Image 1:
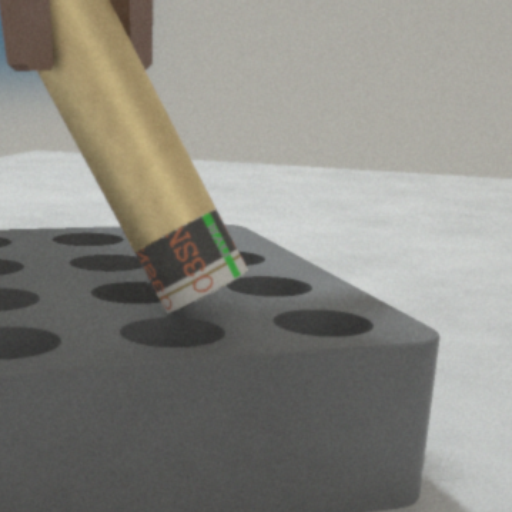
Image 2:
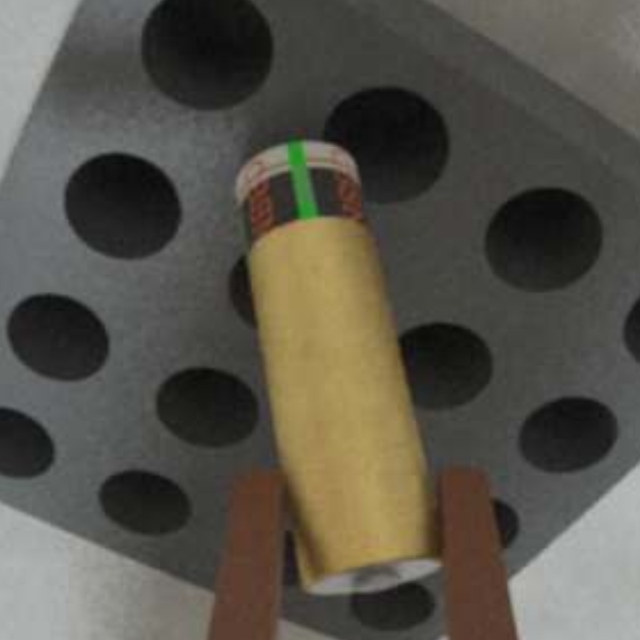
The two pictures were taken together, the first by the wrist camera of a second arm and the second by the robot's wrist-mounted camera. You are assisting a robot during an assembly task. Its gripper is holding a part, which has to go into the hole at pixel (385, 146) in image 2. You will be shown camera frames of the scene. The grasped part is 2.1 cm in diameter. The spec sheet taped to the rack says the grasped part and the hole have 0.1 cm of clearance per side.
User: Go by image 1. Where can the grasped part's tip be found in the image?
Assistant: (208, 292)
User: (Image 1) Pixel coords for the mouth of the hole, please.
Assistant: (172, 331)
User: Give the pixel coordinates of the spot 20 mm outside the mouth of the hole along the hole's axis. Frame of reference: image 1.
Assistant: (173, 239)
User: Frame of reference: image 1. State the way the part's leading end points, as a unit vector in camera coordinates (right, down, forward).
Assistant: [0.47, 0.86, 0.19]
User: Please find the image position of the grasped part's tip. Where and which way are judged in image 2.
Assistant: (295, 177)
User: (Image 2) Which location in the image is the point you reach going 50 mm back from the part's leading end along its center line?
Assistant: (349, 448)
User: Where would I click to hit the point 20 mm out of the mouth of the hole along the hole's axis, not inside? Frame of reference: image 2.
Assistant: (387, 197)
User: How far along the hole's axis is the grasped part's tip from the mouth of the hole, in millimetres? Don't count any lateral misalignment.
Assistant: 5.3 mm
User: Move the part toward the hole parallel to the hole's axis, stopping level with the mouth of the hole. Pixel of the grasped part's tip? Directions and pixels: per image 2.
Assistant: (297, 165)
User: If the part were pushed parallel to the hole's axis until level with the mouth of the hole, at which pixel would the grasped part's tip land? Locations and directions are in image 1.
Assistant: (207, 315)
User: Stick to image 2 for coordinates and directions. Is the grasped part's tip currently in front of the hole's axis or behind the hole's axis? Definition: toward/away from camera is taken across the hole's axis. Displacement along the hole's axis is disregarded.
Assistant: Behind
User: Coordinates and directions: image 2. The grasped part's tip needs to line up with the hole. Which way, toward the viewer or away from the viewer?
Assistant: Toward
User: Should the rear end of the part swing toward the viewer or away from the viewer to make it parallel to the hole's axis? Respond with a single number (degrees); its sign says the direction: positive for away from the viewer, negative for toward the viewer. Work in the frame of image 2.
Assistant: -28
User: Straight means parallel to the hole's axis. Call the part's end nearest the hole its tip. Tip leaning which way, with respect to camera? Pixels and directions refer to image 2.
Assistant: Toward the camera.
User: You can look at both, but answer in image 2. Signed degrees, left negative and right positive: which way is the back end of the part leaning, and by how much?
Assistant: +13°
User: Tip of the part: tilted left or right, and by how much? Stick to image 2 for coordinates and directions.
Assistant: Left by 13°
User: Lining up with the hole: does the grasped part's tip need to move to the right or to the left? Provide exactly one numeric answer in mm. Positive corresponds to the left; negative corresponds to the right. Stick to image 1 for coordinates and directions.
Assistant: +7.8
